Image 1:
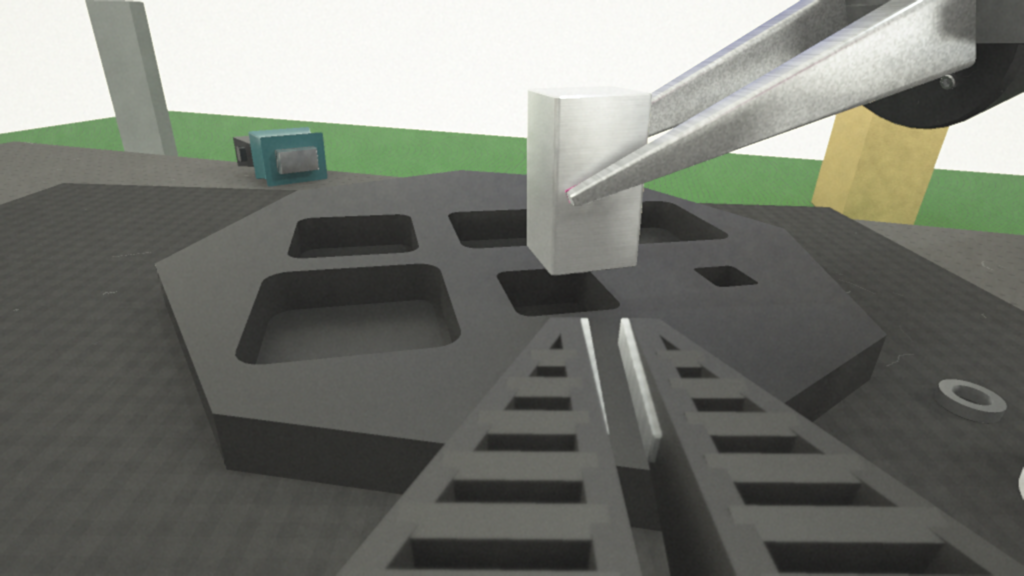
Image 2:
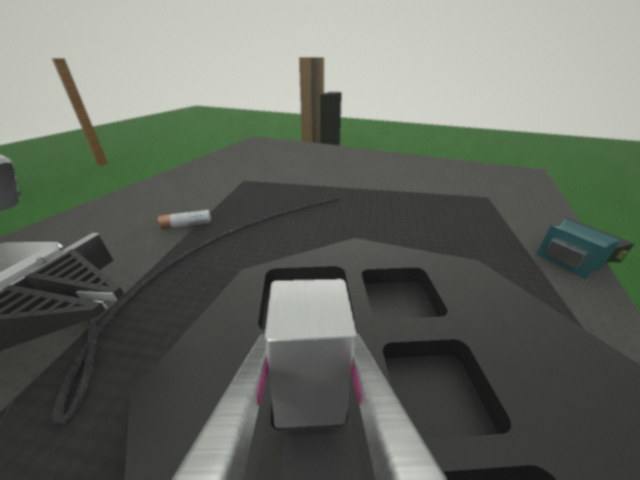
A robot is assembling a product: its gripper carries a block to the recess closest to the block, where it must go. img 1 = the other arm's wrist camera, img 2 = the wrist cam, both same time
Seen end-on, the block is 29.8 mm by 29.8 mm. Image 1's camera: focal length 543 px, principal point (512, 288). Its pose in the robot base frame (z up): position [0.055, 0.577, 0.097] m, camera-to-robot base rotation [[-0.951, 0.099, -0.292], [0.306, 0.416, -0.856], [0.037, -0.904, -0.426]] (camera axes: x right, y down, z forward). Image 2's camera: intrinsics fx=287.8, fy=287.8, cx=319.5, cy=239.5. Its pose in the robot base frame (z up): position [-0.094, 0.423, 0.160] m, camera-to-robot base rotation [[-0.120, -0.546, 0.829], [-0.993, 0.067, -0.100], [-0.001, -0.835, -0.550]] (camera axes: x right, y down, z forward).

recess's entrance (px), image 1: (555, 289)
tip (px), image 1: (579, 255)
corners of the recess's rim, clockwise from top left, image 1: (493, 272), (585, 265), (625, 308), (518, 317)
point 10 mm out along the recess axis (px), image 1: (557, 262)
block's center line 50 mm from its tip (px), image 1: (585, 102)
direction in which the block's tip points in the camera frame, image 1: [0.01, 0.91, 0.42]
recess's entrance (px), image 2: (308, 389)
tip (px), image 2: (309, 391)
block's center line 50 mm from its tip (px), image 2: (309, 312)
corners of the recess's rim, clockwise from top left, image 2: (275, 359), (339, 355), (349, 426), (269, 431)
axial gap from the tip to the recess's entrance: 12 mm
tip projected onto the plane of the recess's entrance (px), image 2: (310, 405)
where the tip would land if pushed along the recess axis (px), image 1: (576, 286)
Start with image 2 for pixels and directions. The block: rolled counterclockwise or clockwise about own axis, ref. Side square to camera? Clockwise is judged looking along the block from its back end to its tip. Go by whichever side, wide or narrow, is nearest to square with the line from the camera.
counterclockwise
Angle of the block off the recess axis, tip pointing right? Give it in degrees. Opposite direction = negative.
-1
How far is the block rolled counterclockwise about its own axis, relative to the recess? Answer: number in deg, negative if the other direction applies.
0
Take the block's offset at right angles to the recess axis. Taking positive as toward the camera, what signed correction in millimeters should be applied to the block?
-8 mm
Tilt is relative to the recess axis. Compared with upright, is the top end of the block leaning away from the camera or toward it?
away
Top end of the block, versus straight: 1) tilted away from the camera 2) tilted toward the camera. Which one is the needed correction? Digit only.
2
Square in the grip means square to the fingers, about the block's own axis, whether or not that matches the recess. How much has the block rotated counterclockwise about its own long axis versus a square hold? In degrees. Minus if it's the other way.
2
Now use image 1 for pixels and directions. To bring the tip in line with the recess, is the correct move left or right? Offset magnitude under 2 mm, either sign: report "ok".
left
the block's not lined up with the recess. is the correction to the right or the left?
to the left
